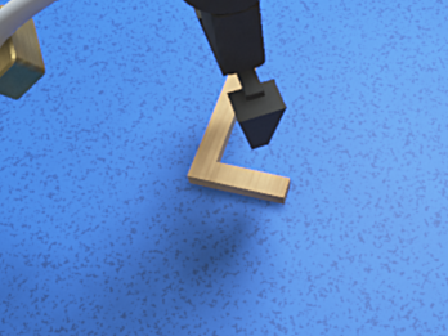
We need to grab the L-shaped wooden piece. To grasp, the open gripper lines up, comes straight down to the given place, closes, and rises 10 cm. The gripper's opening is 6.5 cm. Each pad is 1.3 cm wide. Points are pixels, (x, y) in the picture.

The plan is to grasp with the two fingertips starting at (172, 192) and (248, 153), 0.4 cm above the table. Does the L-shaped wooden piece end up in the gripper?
Yes.
